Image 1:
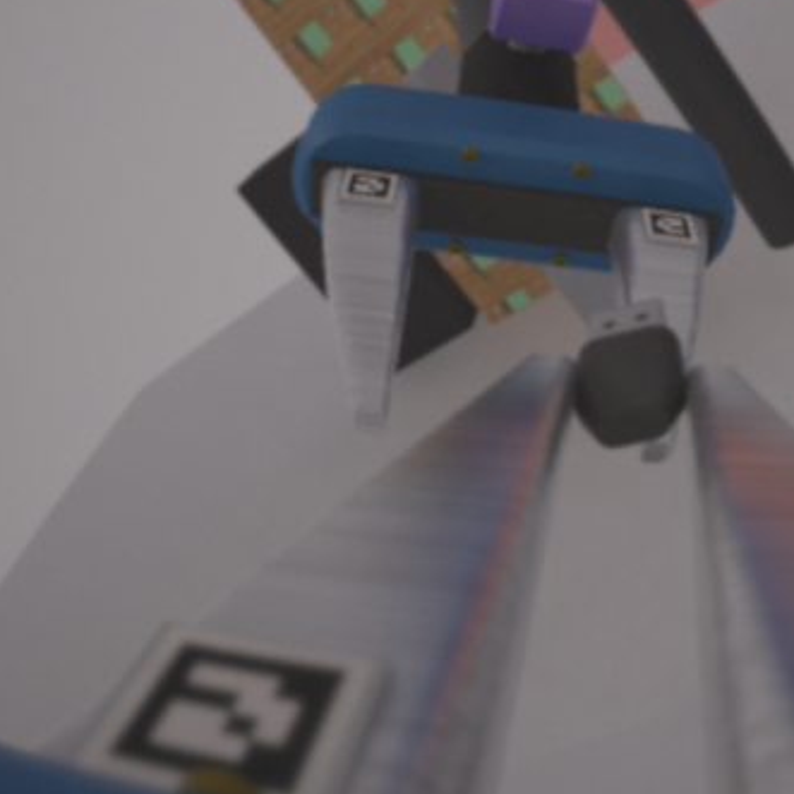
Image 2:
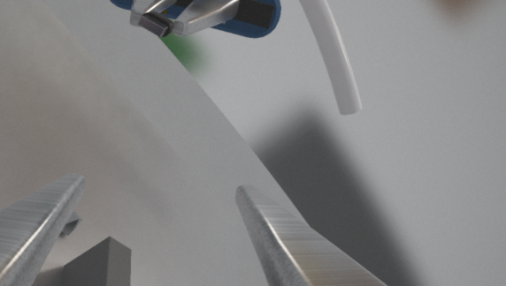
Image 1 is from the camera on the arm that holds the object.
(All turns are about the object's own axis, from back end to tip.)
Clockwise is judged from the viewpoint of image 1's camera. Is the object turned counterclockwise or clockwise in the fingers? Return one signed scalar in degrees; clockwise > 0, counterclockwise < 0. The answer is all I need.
-18
